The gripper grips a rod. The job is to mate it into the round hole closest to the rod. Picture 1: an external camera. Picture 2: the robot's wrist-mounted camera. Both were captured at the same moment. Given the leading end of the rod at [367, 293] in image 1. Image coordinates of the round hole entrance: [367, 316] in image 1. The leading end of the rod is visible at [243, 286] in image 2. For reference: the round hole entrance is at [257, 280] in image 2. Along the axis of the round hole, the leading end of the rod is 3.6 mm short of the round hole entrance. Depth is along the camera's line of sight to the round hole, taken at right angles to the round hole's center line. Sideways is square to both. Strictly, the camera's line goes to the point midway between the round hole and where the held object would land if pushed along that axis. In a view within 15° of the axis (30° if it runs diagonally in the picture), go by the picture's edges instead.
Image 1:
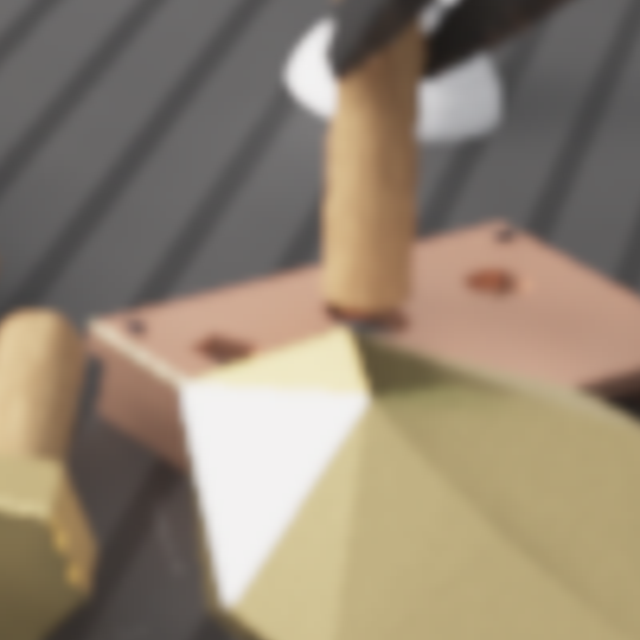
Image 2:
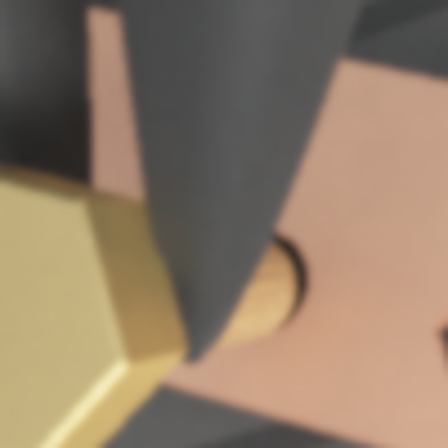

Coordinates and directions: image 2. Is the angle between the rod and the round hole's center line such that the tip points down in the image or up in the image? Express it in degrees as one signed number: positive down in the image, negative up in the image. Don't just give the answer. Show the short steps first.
Tip at [243, 286]
50 mm back along its center line: [105, 303]
If it were straight, that would be at [104, 232]
The difference has a component of 65.7 px down in the image
At about 9.03 px/mm, that's 65.7 / 9.03 = 7.3 mm
Its rear end leans asin(7.3 / 50) = 8° that way, so its tip points up in the image
So: -8
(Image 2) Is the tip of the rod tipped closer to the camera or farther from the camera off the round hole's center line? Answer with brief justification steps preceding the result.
Tip at [243, 286]
50 mm back along its center line: [105, 303]
If it were straight, that would be at [104, 232]
The difference has a component of 24.8 px closer to the camera
At about 8.18 px/mm, that's 24.8 / 8.18 = 3.0 mm
Its rear end leans asin(3.0 / 50) = 3° that way, so its tip points farther from the camera
So: Farther
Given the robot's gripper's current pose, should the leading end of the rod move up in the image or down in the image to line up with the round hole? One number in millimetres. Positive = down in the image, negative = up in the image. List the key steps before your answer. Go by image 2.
Tip at [243, 286], round hole at [257, 280]
Gap along the axis ≈ 3.6 mm
Pushed straight in, it lands at [250, 289]
Its miss has a component of 10.3 px down in the image
Scale that way ≈ 6.78 px/mm
Offset = 10.3 / 6.78 = 1.5 mm
So: -1.5
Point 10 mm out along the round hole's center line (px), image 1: [377, 265]
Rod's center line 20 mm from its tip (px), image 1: [372, 187]
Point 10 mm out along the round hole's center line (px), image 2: [236, 272]
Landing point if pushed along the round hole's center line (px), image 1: [363, 312]
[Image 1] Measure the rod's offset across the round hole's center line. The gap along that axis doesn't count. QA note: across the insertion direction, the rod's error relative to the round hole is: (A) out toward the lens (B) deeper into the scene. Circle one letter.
B
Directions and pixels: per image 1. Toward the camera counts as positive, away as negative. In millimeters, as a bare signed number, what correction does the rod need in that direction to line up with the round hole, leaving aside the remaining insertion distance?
1.4
